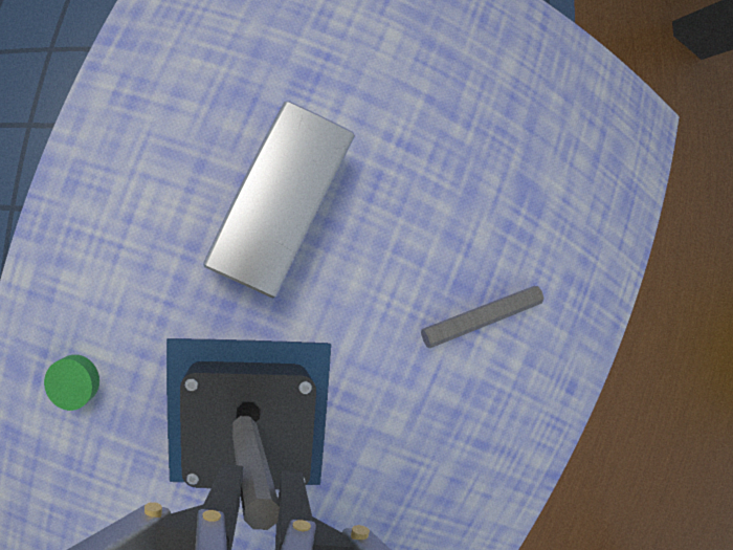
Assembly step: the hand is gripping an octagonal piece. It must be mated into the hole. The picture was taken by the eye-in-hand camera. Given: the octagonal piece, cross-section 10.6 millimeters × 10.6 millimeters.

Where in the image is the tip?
(244, 427)
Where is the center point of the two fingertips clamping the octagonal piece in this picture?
(260, 488)
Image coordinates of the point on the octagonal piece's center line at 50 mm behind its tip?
(253, 474)
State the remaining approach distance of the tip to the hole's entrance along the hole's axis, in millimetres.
10.2 mm
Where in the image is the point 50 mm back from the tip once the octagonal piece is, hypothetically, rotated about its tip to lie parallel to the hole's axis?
(244, 474)
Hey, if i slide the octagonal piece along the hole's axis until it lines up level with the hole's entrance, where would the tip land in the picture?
(244, 420)
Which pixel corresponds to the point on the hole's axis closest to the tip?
(248, 420)
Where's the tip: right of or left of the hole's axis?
left
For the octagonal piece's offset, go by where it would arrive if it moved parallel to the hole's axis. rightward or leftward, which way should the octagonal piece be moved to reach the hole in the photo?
rightward
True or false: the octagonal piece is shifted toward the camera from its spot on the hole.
False
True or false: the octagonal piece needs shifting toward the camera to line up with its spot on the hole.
True
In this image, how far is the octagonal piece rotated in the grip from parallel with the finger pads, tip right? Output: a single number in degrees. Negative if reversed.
-9
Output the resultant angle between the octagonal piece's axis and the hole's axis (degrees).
4 degrees
